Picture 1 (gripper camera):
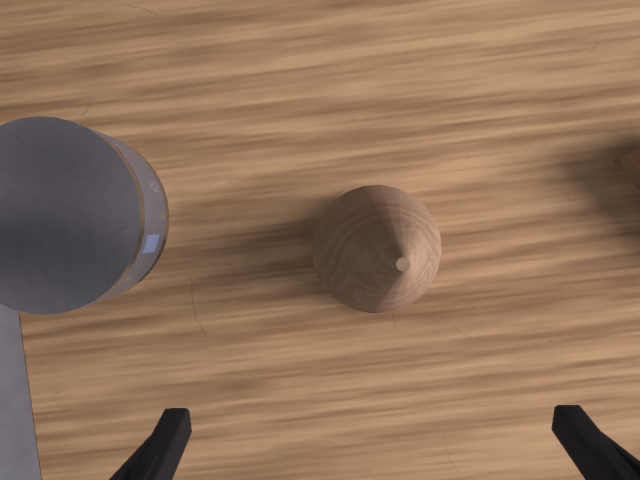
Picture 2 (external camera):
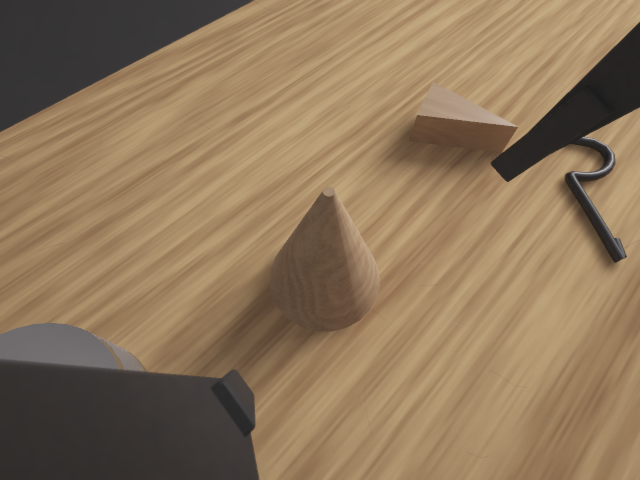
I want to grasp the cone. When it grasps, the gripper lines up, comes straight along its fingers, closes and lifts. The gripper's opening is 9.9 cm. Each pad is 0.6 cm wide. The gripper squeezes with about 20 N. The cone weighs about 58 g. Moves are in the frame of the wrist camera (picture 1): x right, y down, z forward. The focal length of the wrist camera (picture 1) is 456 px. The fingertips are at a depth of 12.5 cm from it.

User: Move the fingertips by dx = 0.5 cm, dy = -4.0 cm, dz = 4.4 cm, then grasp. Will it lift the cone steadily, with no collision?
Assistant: Yes

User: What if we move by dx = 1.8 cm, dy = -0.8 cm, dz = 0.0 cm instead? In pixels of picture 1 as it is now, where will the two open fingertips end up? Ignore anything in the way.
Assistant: [254, 392] and [617, 389]

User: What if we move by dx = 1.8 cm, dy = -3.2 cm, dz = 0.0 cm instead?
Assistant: [254, 304] and [617, 299]

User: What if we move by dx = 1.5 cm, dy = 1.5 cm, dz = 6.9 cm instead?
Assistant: [272, 390] and [505, 388]
